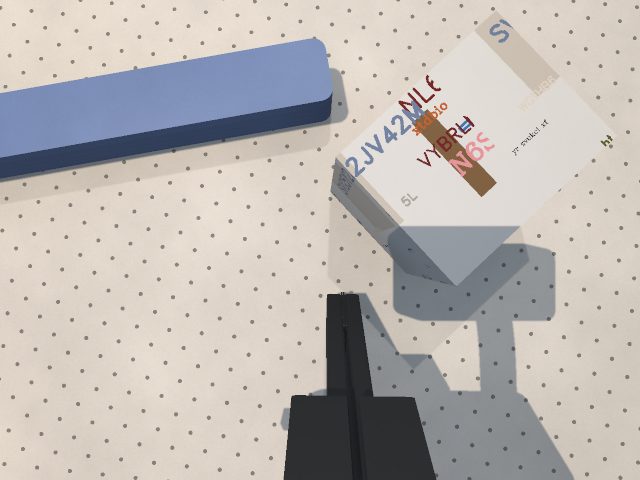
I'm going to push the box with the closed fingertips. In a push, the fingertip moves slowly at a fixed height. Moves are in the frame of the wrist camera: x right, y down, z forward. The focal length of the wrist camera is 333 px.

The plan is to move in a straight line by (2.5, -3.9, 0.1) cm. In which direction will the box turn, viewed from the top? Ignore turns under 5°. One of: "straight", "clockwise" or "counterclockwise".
straight
